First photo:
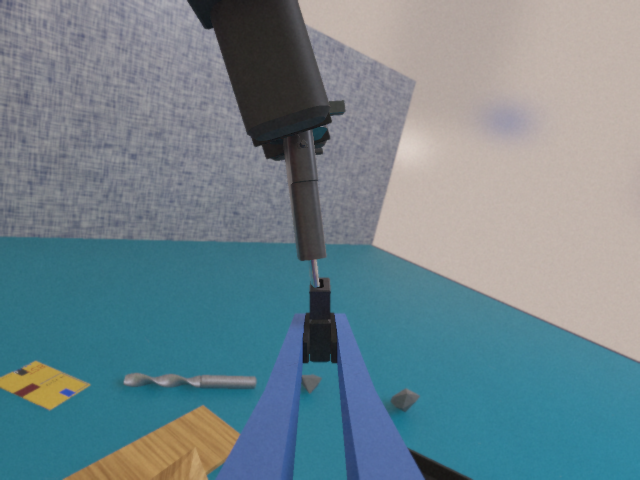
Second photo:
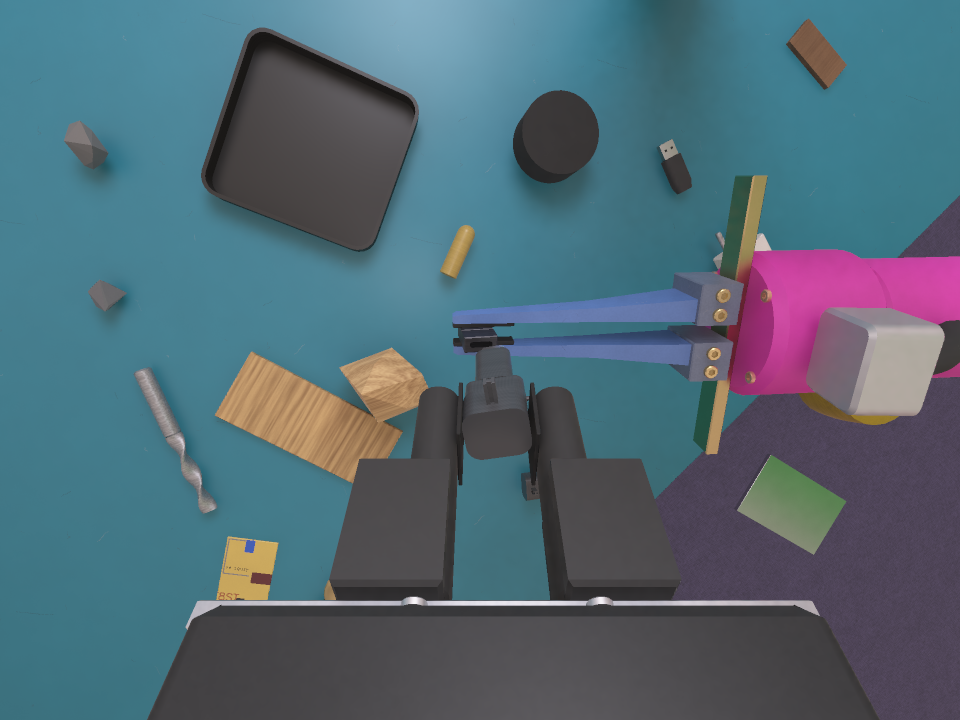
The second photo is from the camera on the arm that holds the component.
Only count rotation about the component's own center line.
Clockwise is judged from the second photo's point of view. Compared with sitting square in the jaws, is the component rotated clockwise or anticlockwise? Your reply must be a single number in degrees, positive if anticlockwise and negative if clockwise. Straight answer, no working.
10
